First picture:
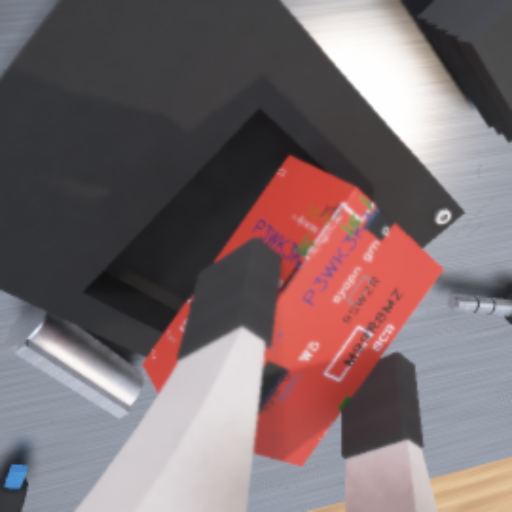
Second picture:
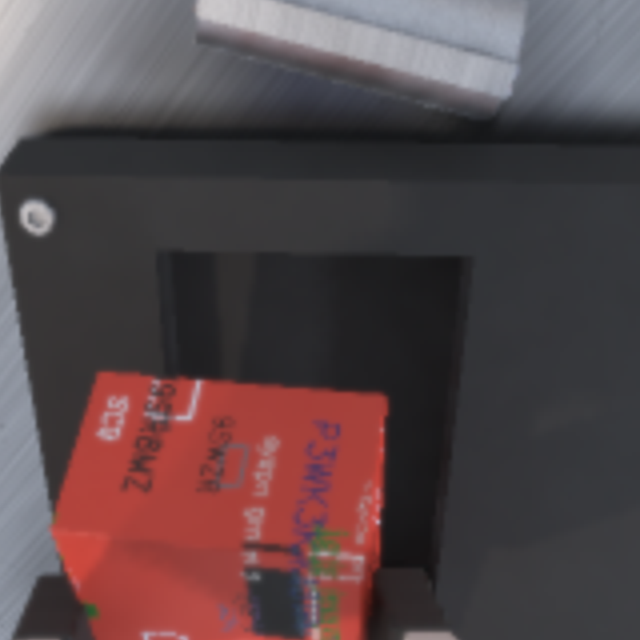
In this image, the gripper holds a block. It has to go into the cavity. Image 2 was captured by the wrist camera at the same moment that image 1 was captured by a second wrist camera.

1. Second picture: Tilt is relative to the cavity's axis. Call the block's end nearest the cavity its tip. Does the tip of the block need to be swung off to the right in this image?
No.

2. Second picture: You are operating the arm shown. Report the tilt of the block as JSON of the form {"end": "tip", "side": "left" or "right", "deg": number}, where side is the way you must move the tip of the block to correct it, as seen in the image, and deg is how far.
{"end": "tip", "side": "left", "deg": 5}

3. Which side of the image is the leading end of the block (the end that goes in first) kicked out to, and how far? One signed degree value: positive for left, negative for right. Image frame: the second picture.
-5°

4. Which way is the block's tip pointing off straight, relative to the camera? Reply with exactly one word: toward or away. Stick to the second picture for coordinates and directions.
toward

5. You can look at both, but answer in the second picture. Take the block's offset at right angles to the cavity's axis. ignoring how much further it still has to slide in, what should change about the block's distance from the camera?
make it closer

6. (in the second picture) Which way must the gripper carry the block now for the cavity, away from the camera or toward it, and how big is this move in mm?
Toward the camera, 3.2 mm.

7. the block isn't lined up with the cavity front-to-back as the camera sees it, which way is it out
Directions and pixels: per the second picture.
back, away from the camera

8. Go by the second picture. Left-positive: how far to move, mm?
-7.6 mm

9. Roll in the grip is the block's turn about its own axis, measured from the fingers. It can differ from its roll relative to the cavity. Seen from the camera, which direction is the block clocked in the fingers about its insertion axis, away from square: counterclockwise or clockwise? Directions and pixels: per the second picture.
counterclockwise

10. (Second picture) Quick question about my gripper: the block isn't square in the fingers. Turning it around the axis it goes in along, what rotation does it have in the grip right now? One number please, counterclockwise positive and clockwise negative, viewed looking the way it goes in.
5°
